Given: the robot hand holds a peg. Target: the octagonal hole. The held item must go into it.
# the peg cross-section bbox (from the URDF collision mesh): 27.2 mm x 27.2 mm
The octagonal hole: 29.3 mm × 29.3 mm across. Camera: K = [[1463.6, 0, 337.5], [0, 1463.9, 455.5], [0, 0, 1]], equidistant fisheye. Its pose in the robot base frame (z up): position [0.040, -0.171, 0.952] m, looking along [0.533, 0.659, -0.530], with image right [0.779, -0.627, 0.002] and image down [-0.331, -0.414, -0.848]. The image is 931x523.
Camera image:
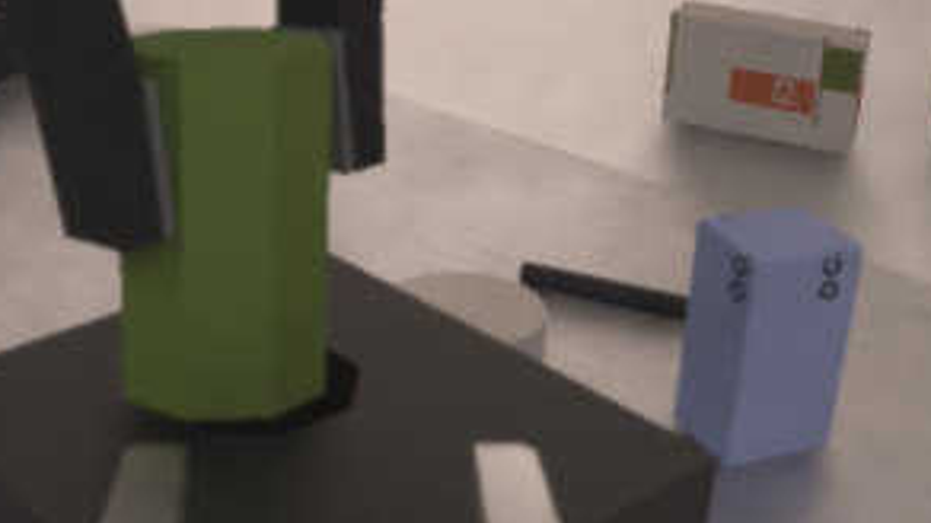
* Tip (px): (222, 380)
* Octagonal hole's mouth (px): (253, 381)
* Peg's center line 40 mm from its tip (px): (221, 94)
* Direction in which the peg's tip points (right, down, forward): [-0.02, 0.91, 0.42]
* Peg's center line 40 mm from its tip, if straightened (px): (212, 104)
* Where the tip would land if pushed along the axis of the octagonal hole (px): (223, 397)

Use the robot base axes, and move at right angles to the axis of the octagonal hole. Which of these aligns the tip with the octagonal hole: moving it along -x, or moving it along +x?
+x

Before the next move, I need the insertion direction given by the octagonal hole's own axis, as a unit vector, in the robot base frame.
[0.00, 0.00, -1.00]

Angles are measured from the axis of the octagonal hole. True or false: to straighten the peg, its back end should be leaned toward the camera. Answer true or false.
true

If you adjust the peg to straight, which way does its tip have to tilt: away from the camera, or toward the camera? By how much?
Away from the camera, 7 degrees

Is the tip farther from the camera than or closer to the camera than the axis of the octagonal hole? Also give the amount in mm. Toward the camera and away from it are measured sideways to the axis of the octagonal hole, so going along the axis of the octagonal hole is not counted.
Closer, 4.2 mm

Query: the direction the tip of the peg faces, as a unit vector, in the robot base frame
[-0.09, -0.09, -0.99]

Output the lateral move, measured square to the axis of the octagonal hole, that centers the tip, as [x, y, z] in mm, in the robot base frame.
[6.0, 1.0, 0.0]

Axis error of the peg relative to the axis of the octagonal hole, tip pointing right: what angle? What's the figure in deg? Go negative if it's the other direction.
-2

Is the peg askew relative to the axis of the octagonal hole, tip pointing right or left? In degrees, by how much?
Left, 2 deg
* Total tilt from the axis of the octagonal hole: 7 deg
